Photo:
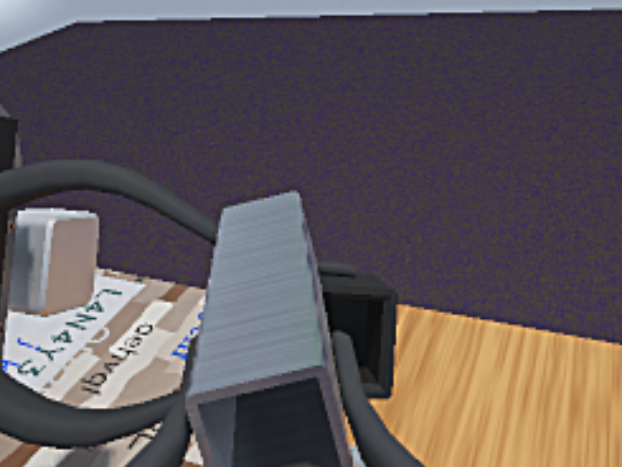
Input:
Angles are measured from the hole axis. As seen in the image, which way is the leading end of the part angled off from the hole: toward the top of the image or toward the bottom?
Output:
top
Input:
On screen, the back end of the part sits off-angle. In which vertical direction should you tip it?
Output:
Up
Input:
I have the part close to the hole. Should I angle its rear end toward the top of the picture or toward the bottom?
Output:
Top
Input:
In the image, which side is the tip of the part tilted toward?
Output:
Right
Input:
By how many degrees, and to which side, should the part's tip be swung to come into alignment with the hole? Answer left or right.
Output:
3 degrees, left
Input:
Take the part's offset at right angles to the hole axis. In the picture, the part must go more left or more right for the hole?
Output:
More right
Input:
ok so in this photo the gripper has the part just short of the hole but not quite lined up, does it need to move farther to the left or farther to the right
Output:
farther to the right
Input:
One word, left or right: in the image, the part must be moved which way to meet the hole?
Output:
right
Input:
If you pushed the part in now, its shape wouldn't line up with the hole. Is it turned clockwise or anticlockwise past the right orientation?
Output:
It's turned anticlockwise past it.
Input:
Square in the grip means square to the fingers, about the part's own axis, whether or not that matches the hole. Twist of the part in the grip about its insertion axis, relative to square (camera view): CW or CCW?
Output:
CCW
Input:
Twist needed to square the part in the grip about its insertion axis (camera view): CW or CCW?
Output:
CW
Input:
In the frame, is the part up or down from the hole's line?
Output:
It's up from the line in the frame.
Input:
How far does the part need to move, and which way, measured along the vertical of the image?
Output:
27.2 mm toward the bottom
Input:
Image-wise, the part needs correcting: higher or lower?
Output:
Lower
